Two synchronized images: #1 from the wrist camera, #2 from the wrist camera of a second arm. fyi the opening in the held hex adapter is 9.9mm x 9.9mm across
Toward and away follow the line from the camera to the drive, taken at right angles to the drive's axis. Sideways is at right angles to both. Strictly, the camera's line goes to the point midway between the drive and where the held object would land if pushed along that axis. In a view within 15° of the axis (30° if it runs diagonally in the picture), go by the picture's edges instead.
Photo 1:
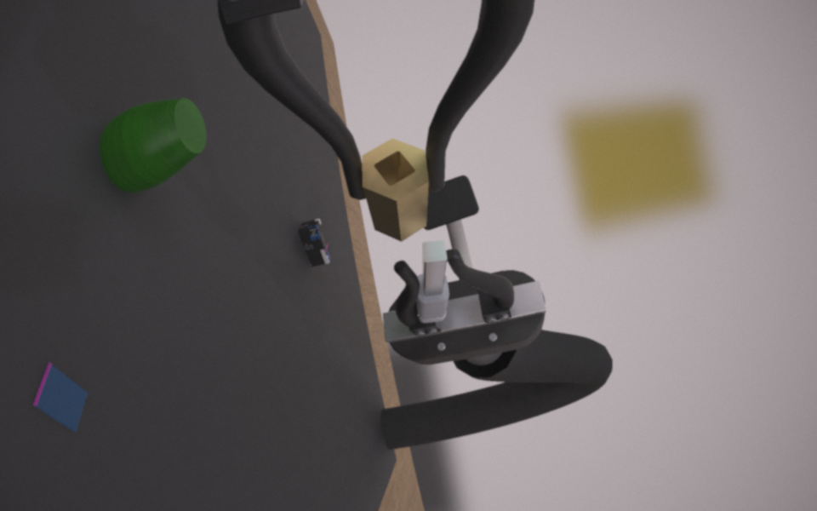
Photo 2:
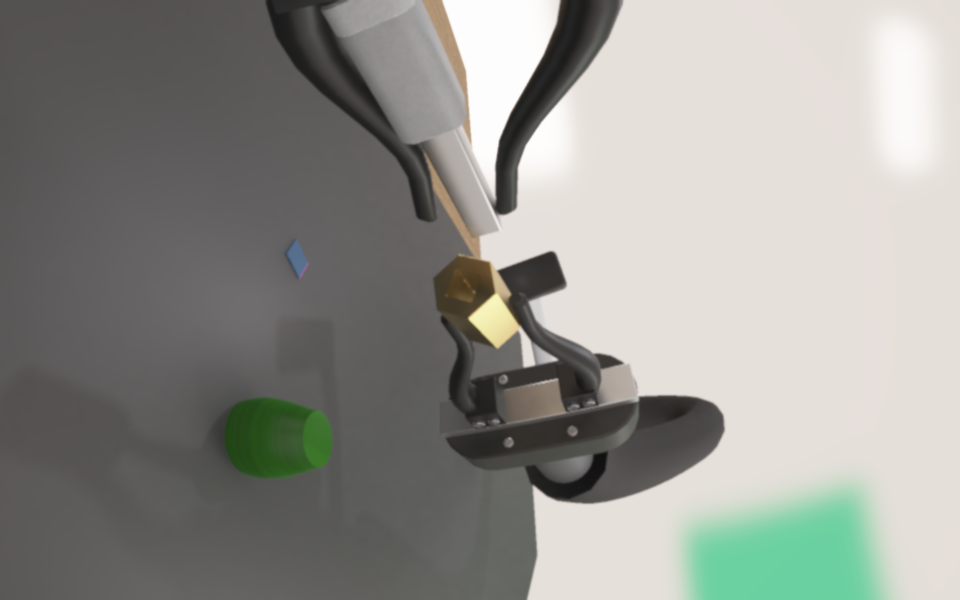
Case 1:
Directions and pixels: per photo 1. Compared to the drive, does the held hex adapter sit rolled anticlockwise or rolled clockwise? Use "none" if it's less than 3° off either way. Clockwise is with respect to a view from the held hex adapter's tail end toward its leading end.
anticlockwise
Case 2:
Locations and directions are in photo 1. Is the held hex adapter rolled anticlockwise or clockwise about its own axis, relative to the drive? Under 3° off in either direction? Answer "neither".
anticlockwise
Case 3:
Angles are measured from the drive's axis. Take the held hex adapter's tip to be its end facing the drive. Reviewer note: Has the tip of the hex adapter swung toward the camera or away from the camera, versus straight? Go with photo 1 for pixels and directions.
The tip has swung 7° away from the camera.
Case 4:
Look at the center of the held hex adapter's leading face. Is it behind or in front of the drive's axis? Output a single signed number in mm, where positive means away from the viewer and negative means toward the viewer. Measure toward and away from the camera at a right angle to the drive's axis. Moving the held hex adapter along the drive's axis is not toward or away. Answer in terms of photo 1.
+9.4
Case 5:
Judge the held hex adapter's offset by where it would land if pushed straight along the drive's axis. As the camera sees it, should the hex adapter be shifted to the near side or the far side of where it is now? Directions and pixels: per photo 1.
the near side
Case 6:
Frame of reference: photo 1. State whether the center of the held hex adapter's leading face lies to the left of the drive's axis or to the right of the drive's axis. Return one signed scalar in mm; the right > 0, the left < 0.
-13.9
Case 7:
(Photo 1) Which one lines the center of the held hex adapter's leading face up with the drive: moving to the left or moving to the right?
right
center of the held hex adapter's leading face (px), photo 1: [399, 214]
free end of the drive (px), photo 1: [434, 251]
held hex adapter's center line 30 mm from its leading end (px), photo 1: [395, 176]
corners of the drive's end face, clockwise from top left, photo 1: [421, 242], [444, 240], [447, 260], [424, 262]
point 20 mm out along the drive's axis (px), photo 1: [435, 227]
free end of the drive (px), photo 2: [485, 222]
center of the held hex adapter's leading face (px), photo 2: [463, 285]
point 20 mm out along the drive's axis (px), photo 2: [502, 258]
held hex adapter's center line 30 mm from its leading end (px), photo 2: [488, 316]
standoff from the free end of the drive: 14.6 mm
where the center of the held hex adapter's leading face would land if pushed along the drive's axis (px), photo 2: [447, 260]
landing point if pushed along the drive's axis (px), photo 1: [401, 232]
